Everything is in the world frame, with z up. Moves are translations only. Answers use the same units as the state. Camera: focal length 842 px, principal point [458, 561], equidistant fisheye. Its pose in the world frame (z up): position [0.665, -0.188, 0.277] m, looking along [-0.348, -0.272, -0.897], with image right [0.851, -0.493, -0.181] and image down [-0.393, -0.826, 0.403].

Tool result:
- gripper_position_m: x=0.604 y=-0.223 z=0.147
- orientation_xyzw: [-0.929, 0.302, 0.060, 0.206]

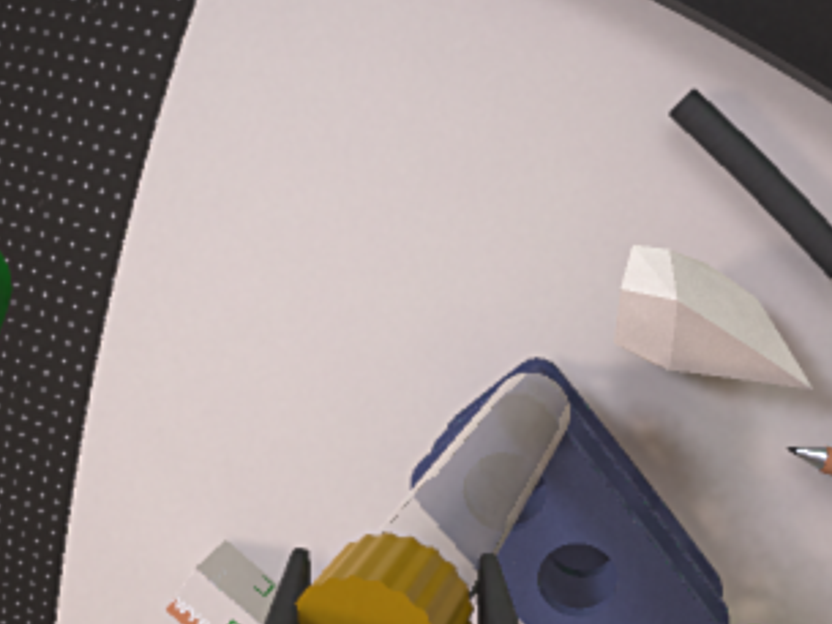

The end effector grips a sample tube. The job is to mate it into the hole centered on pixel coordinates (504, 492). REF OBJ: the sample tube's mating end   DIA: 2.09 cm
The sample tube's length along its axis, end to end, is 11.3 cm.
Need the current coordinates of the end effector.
x=0.604 y=-0.223 z=0.147
